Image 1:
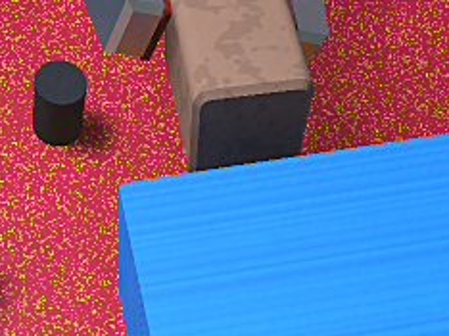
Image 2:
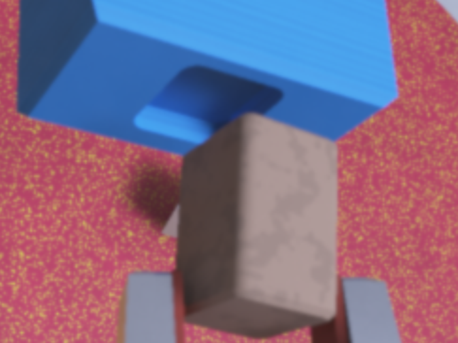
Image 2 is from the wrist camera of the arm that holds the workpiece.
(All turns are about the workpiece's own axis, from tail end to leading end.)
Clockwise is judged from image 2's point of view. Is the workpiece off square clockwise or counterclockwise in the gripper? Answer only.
Clockwise
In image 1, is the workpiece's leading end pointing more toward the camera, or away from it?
Toward
